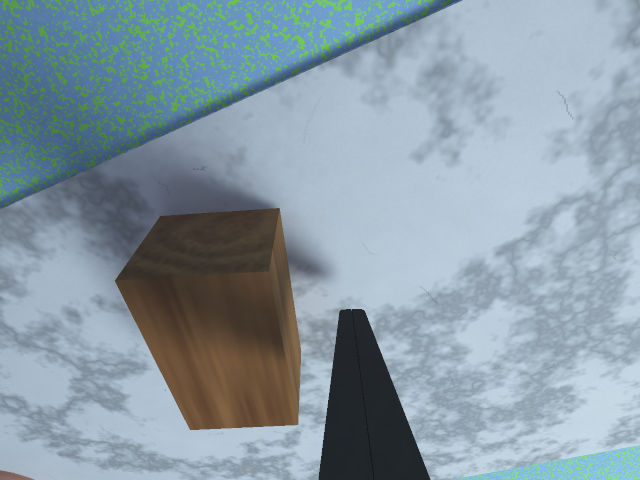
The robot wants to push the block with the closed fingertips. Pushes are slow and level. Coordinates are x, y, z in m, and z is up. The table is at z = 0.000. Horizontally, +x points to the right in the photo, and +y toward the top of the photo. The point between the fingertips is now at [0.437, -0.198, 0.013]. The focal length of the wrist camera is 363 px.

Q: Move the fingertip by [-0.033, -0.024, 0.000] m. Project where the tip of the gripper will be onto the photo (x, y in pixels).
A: [264, 357]

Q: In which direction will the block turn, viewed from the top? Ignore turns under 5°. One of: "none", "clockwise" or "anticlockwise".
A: clockwise

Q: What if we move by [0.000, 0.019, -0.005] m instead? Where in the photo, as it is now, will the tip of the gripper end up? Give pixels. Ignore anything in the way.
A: [351, 261]

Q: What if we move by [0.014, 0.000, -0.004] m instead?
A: [388, 304]
